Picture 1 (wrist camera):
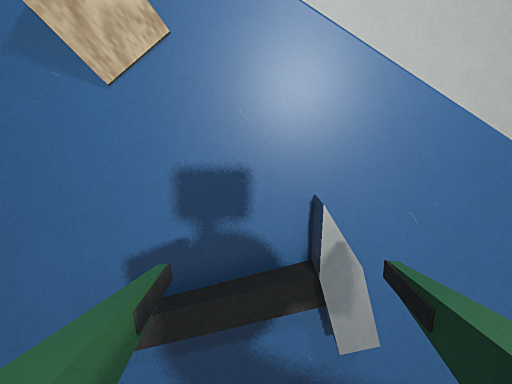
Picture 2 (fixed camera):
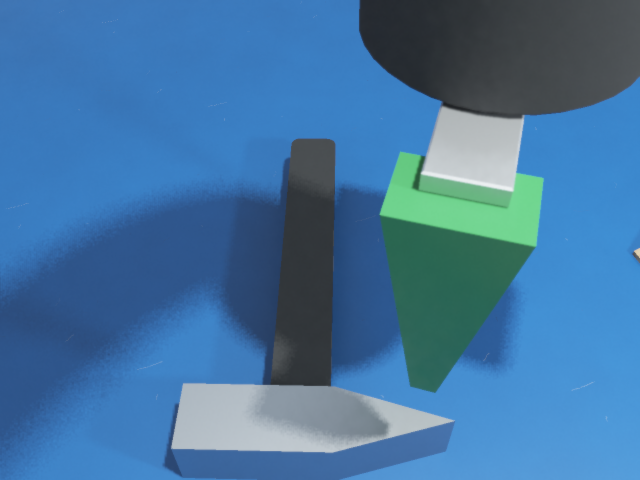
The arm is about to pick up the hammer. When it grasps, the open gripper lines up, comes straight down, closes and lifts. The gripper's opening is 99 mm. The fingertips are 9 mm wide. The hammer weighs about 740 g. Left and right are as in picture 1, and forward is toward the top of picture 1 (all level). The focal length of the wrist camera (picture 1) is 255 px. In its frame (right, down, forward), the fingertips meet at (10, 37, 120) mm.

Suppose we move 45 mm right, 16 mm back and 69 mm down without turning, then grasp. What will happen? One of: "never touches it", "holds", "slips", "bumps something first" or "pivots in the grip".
pivots in the grip

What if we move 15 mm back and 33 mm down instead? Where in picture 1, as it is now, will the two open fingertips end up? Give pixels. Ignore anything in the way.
(192, 265) and (355, 263)

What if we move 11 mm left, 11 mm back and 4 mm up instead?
(148, 296) and (360, 294)
